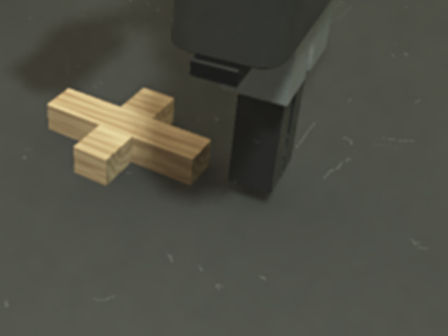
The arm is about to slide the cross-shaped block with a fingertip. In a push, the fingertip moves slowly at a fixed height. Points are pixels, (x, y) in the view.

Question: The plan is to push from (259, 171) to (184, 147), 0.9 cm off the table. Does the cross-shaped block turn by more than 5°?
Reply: No

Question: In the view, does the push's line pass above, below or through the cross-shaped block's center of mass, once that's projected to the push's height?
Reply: Through it

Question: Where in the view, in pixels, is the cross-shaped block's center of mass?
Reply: (125, 134)
